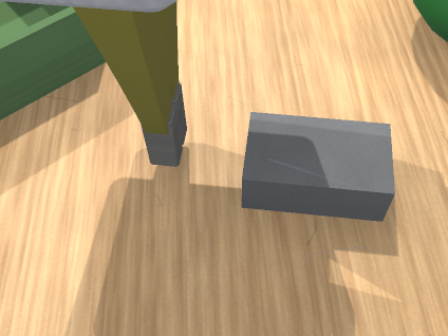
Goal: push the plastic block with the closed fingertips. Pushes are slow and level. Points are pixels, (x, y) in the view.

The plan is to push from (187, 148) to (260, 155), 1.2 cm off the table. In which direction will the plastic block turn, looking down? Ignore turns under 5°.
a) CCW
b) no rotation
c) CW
b
